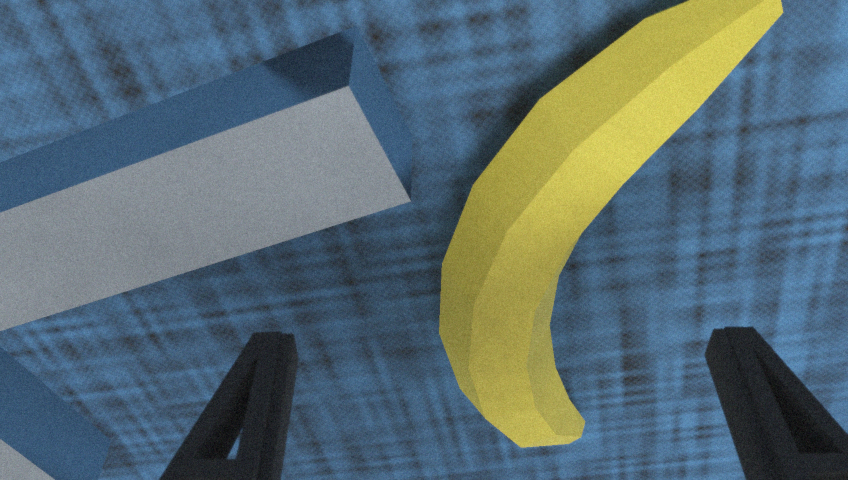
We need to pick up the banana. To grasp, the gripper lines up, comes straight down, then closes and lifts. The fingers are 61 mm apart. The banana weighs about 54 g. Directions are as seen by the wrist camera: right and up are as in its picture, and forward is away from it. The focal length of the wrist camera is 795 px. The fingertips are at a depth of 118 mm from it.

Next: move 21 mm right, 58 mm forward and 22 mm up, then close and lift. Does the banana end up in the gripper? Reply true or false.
true
